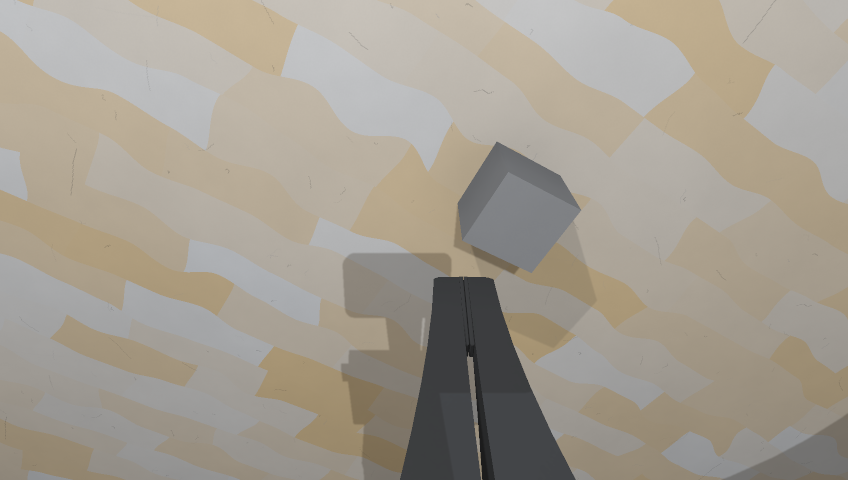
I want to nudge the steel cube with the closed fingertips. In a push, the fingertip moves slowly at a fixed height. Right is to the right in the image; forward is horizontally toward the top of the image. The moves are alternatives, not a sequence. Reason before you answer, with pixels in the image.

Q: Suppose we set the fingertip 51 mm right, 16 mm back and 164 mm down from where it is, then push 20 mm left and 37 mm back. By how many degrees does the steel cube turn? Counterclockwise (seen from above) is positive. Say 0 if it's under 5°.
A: Center of mass: (513, 206)
Path: (532, 135) to (493, 193)
Looking along the push, its line passes 13 mm right of the center of mass.
Pushing on the right turns it counterclockwise.
Answer: 38

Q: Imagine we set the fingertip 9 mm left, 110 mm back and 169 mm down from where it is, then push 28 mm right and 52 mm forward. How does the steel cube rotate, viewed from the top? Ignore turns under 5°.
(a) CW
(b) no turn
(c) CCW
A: Center of mass: (513, 206)
Path: (426, 266) to (470, 197)
Looking along the push, its line passes 22 mm left of the center of mass.
Pushing on the left turns it clockwise.
Answer: a

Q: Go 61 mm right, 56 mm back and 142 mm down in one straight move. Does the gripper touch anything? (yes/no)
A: Path of the gripper's tip: (462, 282) to (548, 214)
Height above the table: 180 mm to 37 mm
After 152 mm, a finger hits the steel cube at (546, 219).
Answer: yes

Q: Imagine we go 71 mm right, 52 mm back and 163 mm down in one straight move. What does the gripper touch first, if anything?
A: Path of the gripper's tip: (462, 282) to (558, 192)
Height above the table: 180 mm to 16 mm
After 151 mm, a finger hits the steel cube at (550, 204).
Answer: The steel cube

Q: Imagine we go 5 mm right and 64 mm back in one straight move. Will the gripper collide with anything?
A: Path of the gripper's tip: (462, 282) to (469, 440)
Height above the table: 180 mm to 180 mm
Nothing is in the way.
Answer: No

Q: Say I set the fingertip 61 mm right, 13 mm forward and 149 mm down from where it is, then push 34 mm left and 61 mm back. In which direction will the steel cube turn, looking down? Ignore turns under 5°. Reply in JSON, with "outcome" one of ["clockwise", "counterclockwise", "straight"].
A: Center of mass: (513, 206)
Path: (564, 89) to (489, 197)
Looking along the push, its line passes 19 mm right of the center of mass.
Pushing on the right turns it counterclockwise.
Answer: {"outcome": "counterclockwise"}
